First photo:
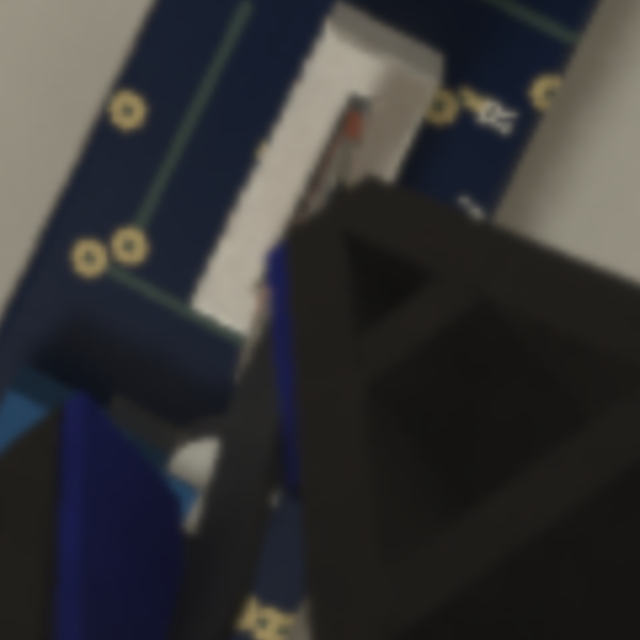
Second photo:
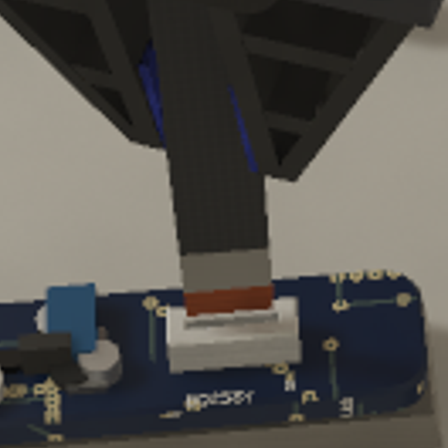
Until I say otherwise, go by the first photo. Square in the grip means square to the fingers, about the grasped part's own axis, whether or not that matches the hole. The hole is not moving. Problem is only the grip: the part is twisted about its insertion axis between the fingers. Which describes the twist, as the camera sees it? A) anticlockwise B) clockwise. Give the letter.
A

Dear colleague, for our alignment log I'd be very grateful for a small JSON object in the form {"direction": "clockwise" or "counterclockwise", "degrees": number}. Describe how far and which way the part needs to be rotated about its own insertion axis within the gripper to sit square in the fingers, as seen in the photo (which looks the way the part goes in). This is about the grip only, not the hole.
{"direction": "clockwise", "degrees": 25.6}
